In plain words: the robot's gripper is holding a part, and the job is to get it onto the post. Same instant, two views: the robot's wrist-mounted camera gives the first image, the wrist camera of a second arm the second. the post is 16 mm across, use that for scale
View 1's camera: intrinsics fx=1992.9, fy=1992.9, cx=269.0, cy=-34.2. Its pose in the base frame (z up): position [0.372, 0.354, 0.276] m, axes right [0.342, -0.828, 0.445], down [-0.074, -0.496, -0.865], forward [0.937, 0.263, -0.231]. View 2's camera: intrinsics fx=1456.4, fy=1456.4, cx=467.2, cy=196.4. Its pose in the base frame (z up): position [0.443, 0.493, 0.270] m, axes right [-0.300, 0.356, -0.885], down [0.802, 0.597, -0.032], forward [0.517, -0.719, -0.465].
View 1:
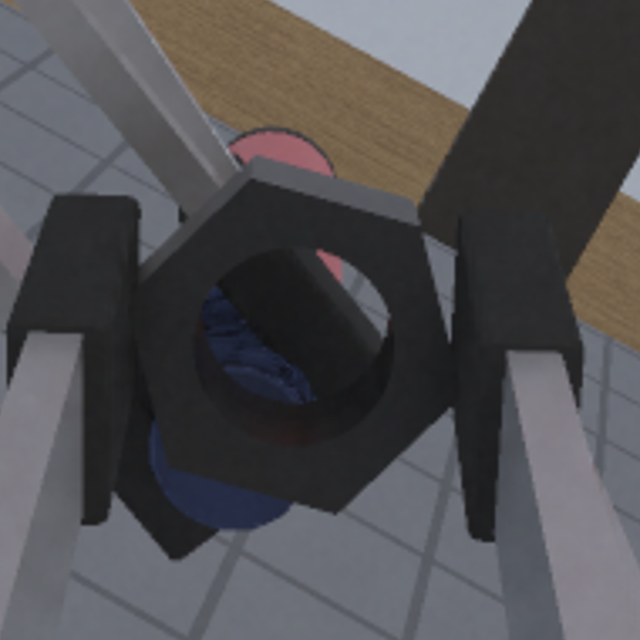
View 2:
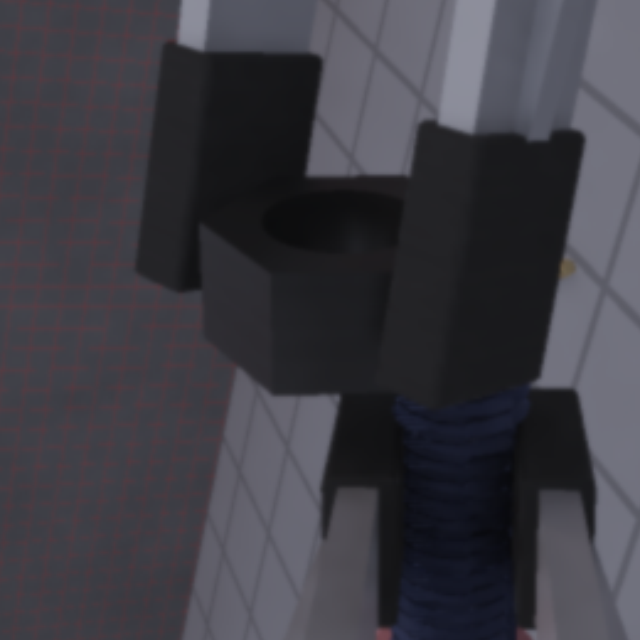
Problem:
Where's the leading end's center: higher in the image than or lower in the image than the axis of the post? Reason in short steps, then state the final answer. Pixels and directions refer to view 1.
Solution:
Leading end at (295, 310), post at (232, 450)
Gap along the axis ≈ 2.7 mm
Pushed straight on, it lands at (295, 304)
Its miss has a component of 146.1 px toward the top of the picture
Scale that way ≈ 10.7 px/mm
Offset = 146.1 / 10.7 = 13.7 mm
=> higher
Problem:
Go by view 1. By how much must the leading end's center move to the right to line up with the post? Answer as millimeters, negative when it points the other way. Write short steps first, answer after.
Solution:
Leading end at (295, 310), post at (232, 450)
Gap along the axis ≈ 2.7 mm
Pushed straight on, it lands at (295, 304)
Its miss has a component of 63.0 px to the right
Scale that way ≈ 10.8 px/mm
Offset = 63.0 / 10.8 = 5.8 mm
=> -5.8
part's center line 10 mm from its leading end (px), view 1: (294, 337)
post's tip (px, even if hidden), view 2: (463, 330)
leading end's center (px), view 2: (343, 336)
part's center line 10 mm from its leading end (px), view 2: (343, 251)
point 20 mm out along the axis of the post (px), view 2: (468, 165)
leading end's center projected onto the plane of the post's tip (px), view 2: (343, 358)
